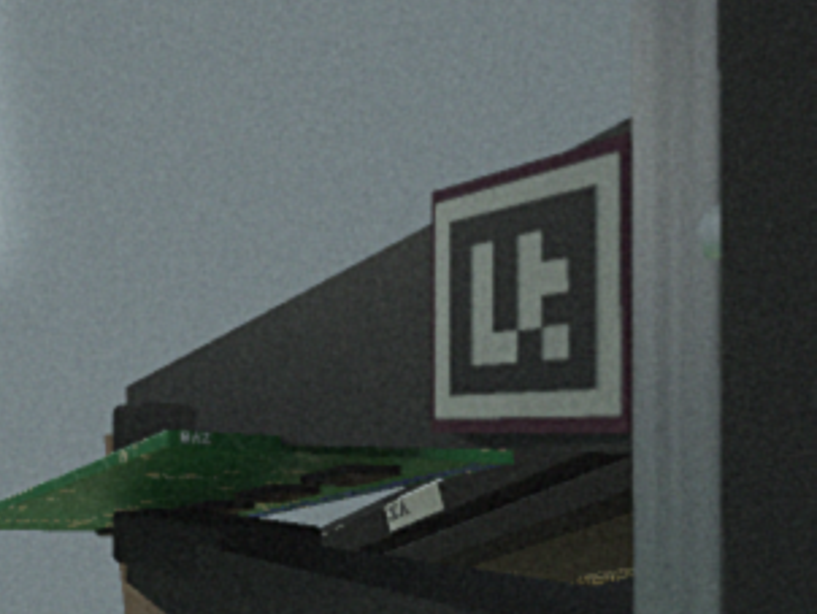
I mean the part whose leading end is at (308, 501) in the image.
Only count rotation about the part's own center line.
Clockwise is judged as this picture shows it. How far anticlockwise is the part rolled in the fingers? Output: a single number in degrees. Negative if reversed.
11

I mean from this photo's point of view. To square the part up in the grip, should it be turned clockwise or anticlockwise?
Clockwise

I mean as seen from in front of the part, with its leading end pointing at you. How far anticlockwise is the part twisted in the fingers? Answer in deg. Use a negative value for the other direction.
-11

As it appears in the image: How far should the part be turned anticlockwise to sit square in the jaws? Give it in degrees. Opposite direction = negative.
-11
